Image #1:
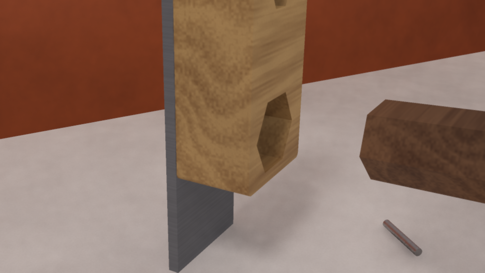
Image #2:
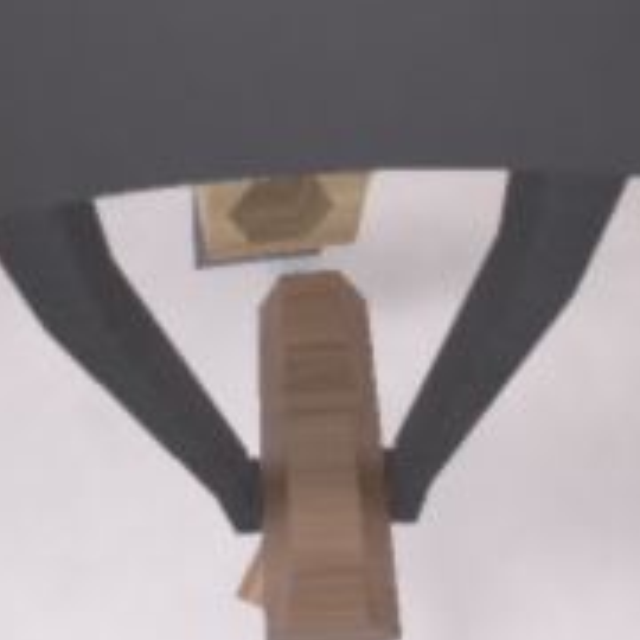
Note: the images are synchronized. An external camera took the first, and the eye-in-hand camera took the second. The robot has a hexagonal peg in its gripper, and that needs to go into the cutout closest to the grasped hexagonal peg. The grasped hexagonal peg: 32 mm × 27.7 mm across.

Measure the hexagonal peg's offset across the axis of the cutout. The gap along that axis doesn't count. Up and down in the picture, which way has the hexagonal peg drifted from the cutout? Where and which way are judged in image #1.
Up
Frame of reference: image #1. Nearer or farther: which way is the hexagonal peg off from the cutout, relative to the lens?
Nearer
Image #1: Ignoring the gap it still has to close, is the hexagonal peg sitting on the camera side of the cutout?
Yes
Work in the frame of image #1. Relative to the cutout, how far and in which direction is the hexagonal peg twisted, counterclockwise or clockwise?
It's twisted 8° counterclockwise.
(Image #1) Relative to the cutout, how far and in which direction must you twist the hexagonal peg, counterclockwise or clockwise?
Twist it 8° clockwise.
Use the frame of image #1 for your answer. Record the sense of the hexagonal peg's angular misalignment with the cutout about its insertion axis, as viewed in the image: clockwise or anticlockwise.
anticlockwise
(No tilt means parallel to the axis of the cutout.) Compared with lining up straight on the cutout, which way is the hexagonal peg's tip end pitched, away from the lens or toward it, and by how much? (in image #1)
Away from the lens, 11°
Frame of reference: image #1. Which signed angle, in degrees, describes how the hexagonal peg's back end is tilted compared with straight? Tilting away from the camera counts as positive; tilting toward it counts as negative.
-11°
